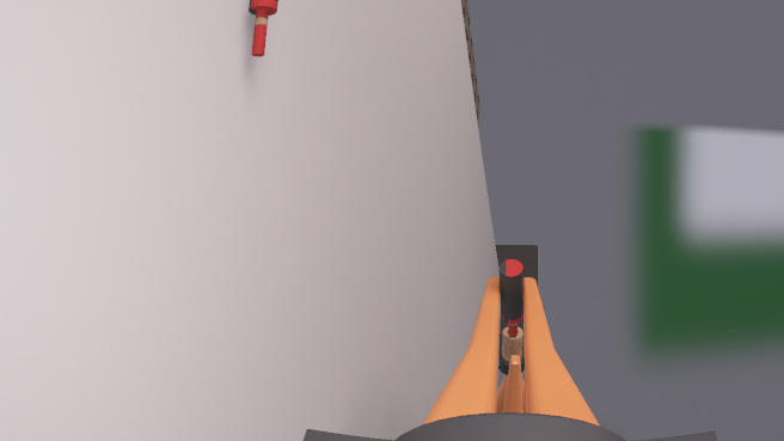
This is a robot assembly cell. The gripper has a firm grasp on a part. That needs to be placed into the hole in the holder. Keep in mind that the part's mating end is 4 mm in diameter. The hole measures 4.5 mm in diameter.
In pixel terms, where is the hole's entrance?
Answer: [512, 331]
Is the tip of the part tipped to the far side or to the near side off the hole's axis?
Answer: far side
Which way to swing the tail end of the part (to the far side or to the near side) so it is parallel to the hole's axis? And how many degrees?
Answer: far side, 13 degrees
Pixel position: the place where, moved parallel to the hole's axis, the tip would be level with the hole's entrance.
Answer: [512, 336]
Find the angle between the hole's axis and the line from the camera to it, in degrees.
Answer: 48 degrees
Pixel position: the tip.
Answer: [512, 334]
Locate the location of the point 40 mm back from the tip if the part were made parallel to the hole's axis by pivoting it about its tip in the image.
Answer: [515, 258]
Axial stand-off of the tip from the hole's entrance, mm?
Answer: 1.6 mm
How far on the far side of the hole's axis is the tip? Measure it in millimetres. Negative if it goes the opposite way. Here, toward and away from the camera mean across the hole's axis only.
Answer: -3.3
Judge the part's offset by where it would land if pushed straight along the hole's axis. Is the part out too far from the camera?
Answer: No
